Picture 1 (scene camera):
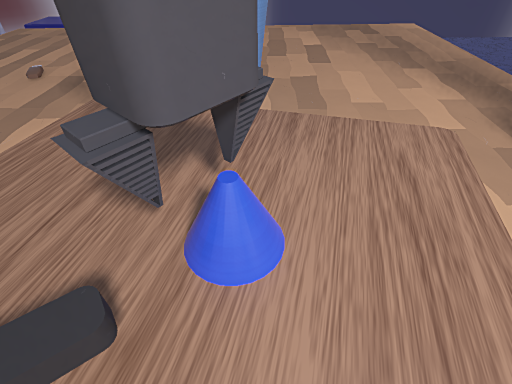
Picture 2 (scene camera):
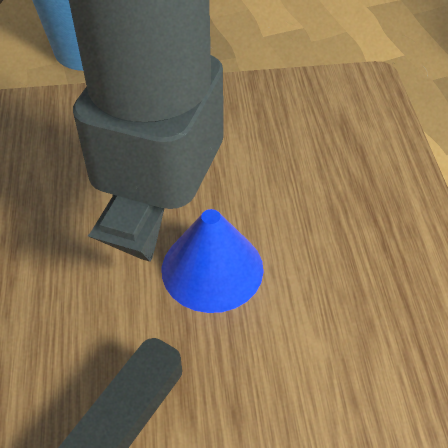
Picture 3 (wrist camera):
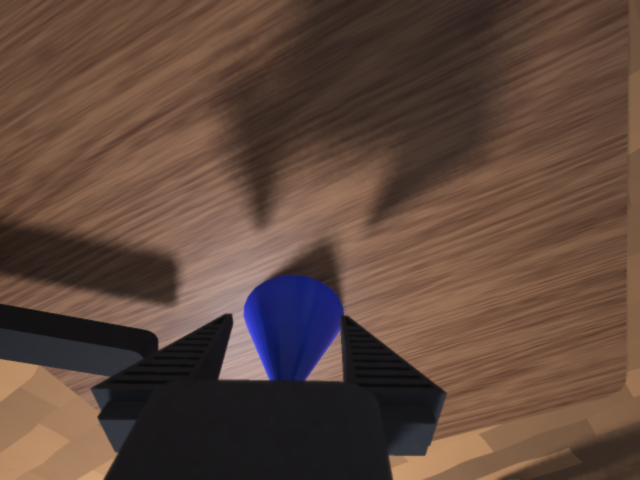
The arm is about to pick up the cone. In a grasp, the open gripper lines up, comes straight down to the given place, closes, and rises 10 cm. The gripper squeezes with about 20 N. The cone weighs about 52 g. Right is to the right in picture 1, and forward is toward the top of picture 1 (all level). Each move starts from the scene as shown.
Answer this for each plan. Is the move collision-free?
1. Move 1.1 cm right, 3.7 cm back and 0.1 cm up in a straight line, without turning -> No.
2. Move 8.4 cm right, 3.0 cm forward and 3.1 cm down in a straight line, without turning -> No.
